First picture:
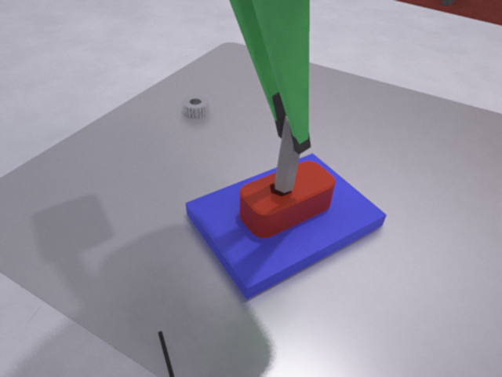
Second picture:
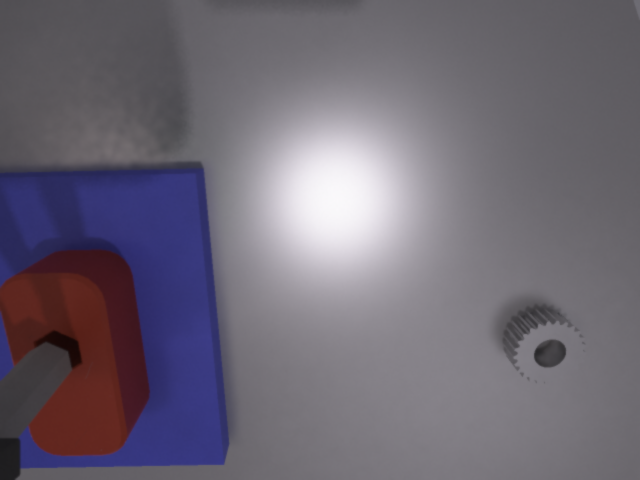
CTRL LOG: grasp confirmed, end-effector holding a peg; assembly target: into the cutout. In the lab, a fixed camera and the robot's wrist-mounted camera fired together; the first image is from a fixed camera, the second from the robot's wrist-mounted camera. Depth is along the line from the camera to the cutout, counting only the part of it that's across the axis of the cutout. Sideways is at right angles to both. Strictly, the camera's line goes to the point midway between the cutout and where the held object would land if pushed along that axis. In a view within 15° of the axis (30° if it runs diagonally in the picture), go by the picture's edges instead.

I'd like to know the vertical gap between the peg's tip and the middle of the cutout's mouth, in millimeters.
2.0
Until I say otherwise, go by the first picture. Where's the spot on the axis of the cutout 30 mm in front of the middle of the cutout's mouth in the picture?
[284, 152]
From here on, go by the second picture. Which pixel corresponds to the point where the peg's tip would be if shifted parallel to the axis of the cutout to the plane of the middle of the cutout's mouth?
[55, 356]
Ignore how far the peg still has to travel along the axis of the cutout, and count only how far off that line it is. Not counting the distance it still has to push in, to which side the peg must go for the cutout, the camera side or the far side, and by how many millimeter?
To the camera side, 1.8 mm.
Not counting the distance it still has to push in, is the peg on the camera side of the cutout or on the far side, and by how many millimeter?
On the far side, 1.8 mm.
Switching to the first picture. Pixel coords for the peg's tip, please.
[283, 186]
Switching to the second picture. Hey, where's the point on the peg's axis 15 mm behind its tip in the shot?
[22, 392]
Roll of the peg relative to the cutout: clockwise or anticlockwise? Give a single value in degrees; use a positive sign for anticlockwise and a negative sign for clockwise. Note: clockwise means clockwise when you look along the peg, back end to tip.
-1.3
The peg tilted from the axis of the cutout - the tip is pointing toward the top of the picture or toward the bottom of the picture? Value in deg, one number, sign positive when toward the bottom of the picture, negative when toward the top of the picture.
-3.0
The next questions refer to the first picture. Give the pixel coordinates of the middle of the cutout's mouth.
[280, 188]
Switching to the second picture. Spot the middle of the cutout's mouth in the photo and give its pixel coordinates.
[58, 352]
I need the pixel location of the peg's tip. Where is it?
[51, 359]
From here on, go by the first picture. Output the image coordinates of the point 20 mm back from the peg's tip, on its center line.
[287, 162]
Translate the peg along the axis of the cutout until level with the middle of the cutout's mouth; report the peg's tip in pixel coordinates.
[283, 188]
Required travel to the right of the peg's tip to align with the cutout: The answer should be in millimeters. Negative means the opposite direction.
-1.8
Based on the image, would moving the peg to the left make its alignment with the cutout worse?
No
